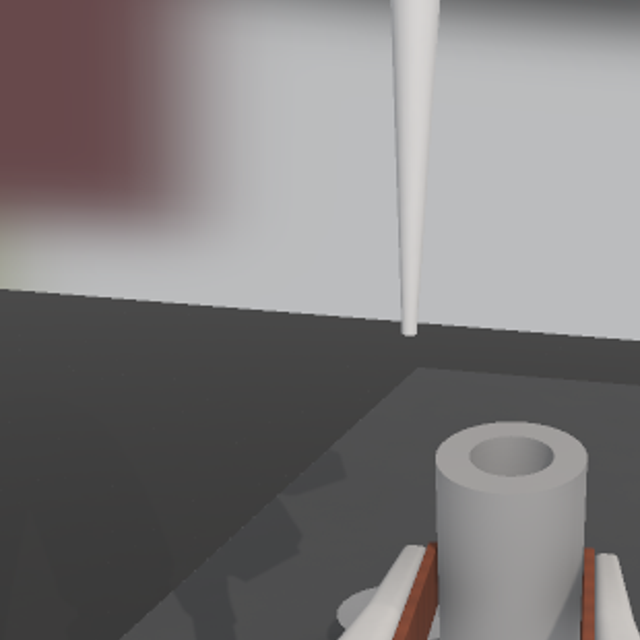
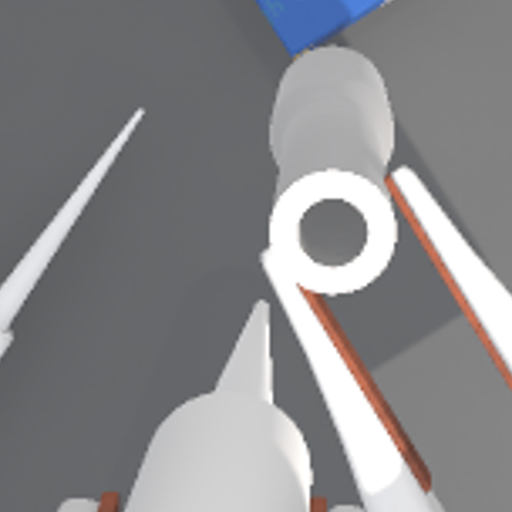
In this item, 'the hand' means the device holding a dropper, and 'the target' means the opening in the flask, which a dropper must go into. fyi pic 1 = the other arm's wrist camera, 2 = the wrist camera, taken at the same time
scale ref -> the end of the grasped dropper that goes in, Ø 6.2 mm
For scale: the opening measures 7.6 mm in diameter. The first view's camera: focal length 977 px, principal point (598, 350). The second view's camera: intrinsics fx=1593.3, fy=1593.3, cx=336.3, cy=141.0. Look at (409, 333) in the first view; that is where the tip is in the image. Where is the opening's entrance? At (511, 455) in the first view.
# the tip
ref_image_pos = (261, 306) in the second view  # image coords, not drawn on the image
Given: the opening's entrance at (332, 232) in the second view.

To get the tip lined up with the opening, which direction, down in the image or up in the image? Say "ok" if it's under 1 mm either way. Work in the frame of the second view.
Up

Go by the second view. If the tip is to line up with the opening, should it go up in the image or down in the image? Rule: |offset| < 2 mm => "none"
Up

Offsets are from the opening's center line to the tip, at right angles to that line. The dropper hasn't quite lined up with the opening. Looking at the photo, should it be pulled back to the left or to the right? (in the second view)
It should be pulled back to the right.

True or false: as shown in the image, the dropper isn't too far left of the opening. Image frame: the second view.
False

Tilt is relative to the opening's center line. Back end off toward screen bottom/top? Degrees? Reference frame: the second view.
Toward screen top, 4°

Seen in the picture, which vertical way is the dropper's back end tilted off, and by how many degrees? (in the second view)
Up, 4°
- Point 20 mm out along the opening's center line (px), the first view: (513, 238)
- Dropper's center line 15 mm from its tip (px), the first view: (412, 153)
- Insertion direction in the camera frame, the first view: [-0.04, 0.93, 0.38]
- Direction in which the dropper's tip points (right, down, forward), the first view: [-0.08, 0.94, 0.32]
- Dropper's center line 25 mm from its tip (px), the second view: (249, 365)
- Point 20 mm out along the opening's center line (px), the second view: (333, 279)
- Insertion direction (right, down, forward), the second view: [0.00, -0.16, 0.99]
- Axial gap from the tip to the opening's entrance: 12 mm
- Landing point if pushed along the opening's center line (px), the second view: (266, 278)
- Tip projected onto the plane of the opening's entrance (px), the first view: (413, 454)
